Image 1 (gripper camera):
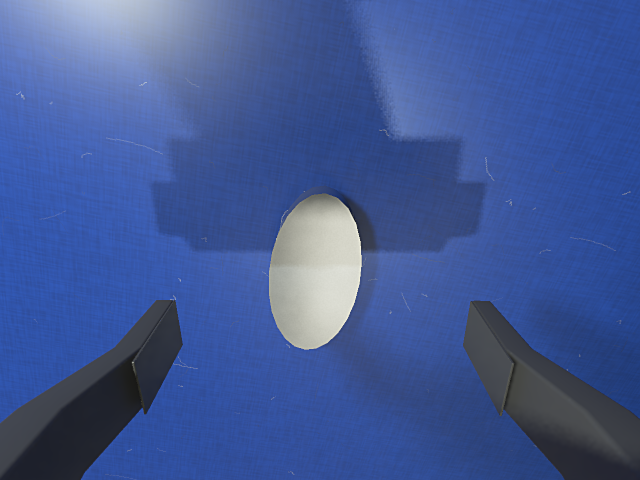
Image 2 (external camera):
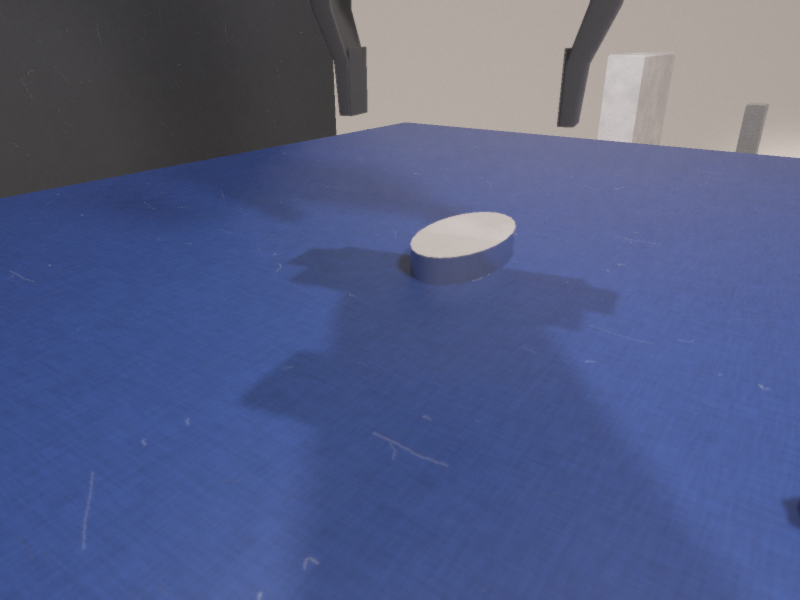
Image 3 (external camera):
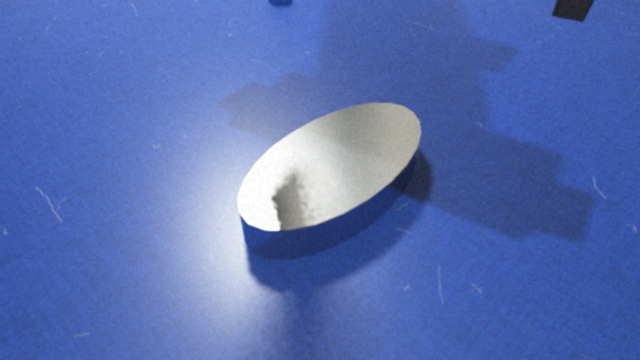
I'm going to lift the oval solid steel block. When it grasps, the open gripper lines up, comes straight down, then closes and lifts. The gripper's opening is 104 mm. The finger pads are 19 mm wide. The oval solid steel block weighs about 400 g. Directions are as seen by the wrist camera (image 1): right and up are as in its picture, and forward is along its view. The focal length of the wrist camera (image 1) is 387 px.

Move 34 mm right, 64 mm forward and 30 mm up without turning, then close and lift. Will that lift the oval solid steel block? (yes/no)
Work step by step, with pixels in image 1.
Open fingertips: [288, 239] and [485, 239]
Their height above the table: 6 mm
Way in: a finger hits the oval solid steel block at [285, 227].
Answer: no

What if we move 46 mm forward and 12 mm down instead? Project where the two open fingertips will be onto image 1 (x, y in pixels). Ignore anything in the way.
[214, 327] and [429, 328]

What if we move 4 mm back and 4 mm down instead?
[174, 337] and [471, 338]

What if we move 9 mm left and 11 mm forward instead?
[165, 317] and [432, 317]

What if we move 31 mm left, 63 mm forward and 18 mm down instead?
[164, 331] and [361, 332]

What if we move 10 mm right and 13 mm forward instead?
[215, 315] and [478, 316]

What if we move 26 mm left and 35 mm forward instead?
[150, 306] and [380, 306]

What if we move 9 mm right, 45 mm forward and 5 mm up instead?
[232, 291] and [450, 292]

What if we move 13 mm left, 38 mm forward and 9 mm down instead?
[180, 323] and [406, 324]
